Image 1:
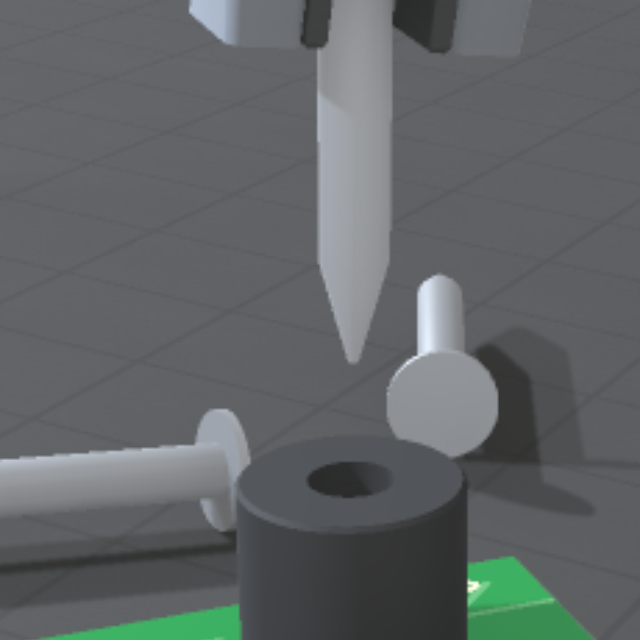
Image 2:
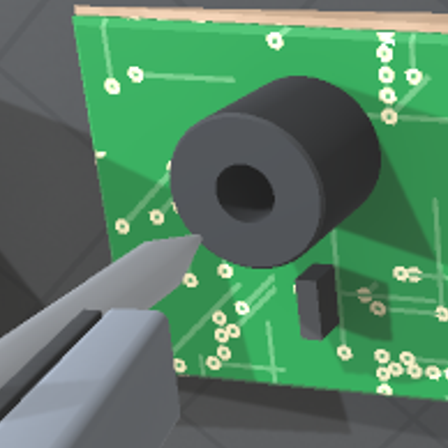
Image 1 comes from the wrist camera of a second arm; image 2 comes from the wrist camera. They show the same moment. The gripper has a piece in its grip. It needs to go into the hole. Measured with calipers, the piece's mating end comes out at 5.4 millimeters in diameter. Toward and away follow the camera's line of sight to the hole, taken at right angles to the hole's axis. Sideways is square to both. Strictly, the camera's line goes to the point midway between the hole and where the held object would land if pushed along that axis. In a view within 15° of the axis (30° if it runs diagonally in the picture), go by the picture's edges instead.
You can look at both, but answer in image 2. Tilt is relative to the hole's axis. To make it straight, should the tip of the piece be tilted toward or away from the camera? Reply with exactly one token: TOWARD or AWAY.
TOWARD
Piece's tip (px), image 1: x=353, y=361
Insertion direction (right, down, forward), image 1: [0.05, 0.87, 0.49]
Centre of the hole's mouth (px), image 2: x=244, y=193
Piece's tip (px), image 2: x=198, y=237
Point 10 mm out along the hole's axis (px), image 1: x=348, y=359
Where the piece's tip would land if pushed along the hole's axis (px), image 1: x=355, y=485
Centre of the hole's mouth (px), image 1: x=350, y=479
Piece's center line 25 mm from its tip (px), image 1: x=355, y=29
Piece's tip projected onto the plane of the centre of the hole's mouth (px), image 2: x=245, y=204
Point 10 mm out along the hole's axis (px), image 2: x=198, y=225
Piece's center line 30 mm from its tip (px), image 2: x=21, y=364

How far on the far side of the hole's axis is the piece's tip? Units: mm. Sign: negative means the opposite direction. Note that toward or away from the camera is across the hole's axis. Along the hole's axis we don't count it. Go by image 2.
0.8

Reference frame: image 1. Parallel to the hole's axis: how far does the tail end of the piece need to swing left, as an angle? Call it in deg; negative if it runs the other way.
1

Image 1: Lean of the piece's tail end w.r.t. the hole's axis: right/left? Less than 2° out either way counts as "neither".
neither
